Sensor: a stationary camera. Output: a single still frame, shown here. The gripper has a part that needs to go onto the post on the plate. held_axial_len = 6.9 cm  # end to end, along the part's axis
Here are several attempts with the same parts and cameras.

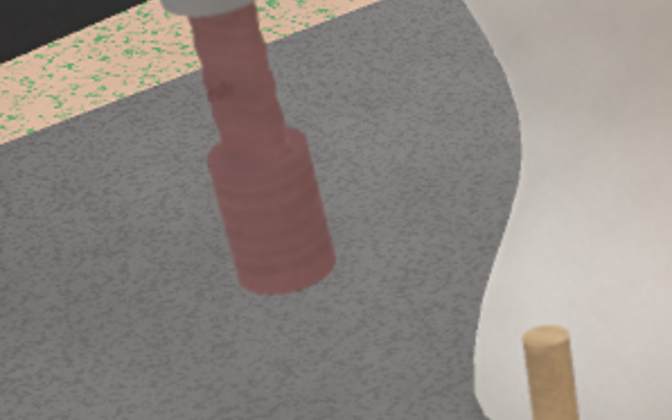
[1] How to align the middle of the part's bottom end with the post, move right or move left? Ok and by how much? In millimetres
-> right, 29.2 mm

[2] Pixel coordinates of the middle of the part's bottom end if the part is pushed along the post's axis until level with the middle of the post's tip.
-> (300, 342)

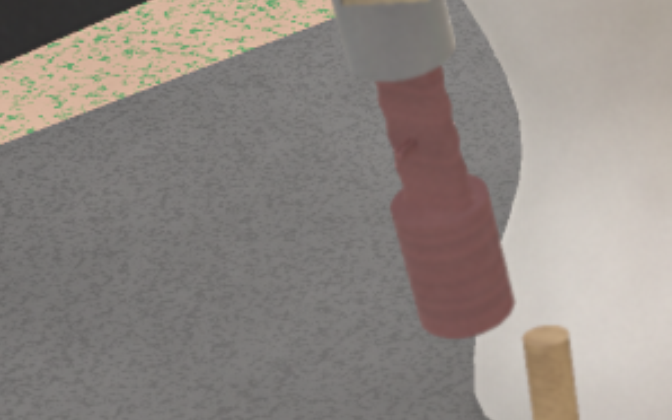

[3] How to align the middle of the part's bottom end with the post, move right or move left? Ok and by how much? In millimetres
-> right, 8.9 mm

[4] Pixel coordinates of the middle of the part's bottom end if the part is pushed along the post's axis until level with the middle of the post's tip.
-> (468, 319)

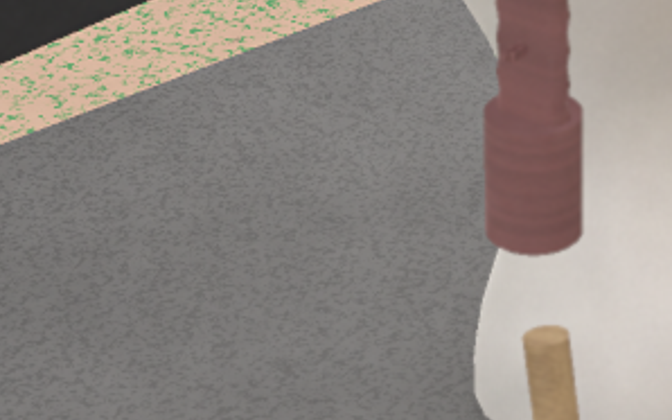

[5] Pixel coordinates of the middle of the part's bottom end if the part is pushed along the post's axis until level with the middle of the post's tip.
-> (544, 309)

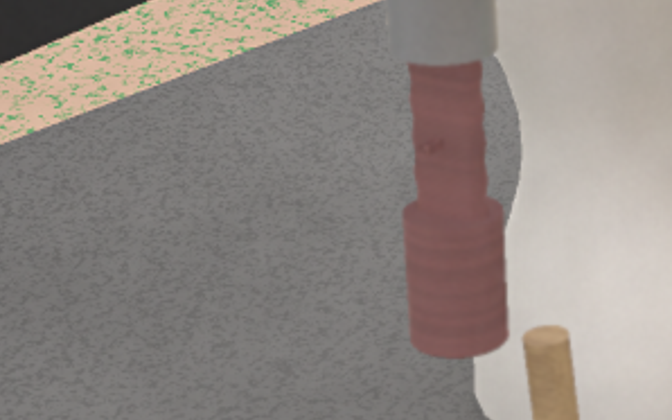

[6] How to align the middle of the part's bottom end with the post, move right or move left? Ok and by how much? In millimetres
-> right, 10.2 mm

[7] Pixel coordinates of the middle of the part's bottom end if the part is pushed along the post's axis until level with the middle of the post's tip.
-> (461, 347)

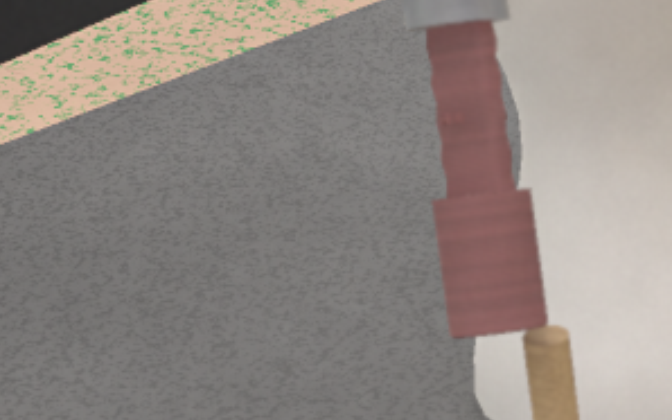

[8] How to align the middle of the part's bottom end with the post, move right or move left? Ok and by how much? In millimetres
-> right, 5.4 mm

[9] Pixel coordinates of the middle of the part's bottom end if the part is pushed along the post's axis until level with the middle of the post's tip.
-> (502, 349)

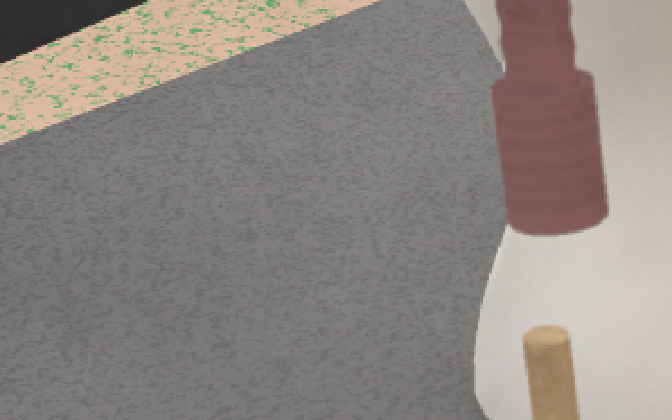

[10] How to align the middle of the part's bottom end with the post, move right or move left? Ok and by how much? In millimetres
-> left, 3.2 mm

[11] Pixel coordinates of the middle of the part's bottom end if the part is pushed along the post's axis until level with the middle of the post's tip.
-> (575, 354)

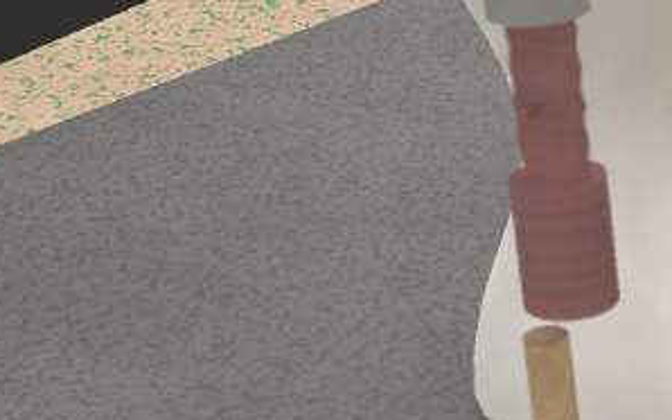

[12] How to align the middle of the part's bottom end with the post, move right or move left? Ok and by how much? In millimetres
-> left, 3.6 mm

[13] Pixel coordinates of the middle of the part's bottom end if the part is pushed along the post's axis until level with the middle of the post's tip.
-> (574, 323)

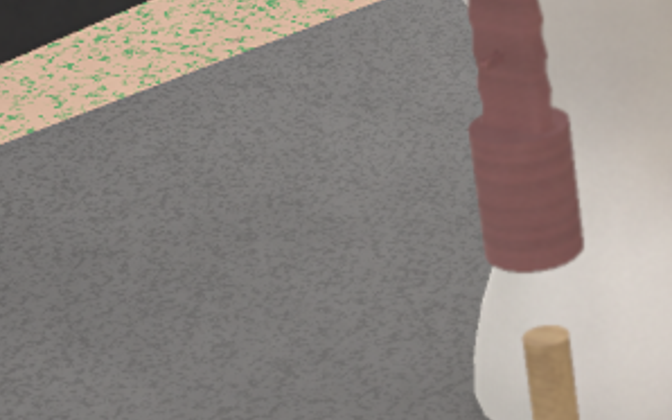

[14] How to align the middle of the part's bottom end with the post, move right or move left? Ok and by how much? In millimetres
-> 0.0 mm

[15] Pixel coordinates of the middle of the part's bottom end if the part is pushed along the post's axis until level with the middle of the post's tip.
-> (545, 335)
